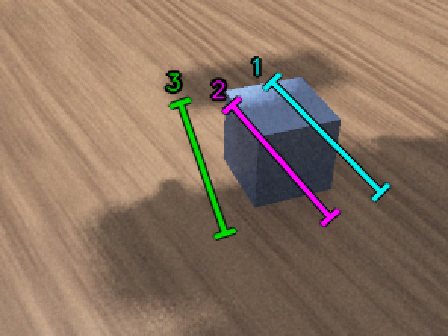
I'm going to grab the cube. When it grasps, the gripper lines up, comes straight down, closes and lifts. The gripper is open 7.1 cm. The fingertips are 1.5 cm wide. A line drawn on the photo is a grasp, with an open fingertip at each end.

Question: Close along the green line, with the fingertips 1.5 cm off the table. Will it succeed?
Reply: No.
